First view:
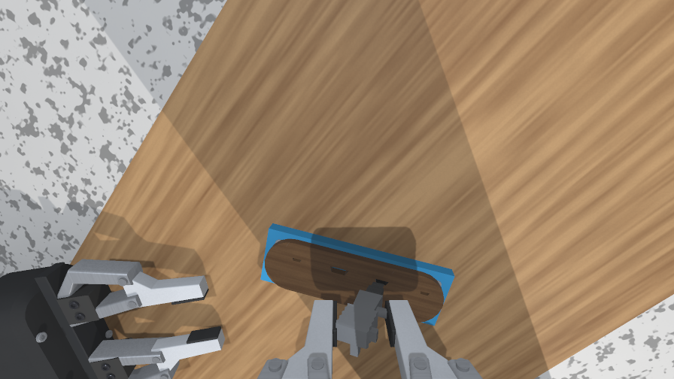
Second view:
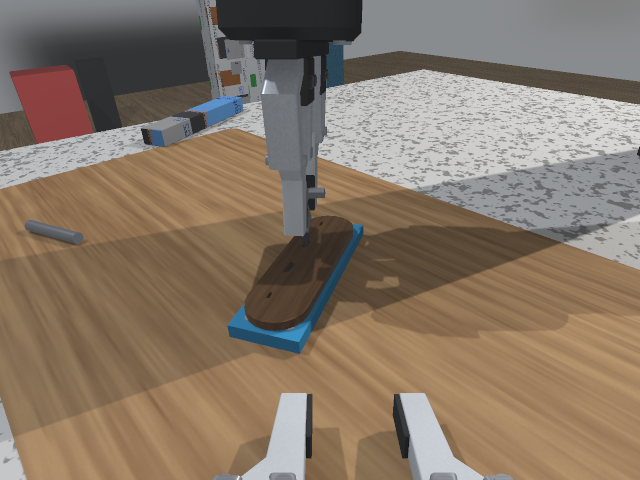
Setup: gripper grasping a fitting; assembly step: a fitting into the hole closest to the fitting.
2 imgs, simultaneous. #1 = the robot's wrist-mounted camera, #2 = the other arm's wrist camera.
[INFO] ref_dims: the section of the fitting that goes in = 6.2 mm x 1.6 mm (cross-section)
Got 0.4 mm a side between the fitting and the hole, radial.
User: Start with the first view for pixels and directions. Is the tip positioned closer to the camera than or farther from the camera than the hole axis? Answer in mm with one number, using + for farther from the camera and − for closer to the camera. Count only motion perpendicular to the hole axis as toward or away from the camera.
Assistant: 0.6
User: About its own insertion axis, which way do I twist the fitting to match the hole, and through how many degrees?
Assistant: Clockwise, through 12 degrees.
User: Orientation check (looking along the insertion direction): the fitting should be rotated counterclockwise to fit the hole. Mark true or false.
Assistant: False
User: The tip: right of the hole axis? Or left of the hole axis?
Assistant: Left
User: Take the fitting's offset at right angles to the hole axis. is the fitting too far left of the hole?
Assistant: yes
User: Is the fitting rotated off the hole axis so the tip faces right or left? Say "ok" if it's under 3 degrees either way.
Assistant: Right
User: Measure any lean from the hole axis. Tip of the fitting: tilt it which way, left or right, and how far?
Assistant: 16° to the left
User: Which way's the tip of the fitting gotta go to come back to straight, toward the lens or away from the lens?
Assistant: Toward
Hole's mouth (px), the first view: [381, 282]
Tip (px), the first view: [378, 284]
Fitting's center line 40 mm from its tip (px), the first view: [352, 332]
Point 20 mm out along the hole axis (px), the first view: [381, 307]
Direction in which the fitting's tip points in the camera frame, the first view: [0.39, -0.23, 0.89]
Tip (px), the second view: [307, 243]
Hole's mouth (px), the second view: [306, 243]
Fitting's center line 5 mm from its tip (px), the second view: [305, 237]
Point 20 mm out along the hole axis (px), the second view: [304, 211]
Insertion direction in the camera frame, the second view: [0.04, 0.86, 0.52]
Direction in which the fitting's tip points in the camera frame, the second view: [0.13, 0.68, 0.72]
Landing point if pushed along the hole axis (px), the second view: [307, 245]
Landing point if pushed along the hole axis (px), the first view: [378, 283]
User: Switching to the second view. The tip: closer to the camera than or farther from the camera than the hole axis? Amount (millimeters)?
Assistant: Closer, 1.4 mm
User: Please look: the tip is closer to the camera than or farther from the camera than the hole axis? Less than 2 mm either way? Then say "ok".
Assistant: ok
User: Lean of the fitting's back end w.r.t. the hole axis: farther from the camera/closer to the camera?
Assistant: Closer
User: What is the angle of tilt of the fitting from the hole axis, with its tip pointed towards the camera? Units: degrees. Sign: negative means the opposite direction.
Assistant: -15
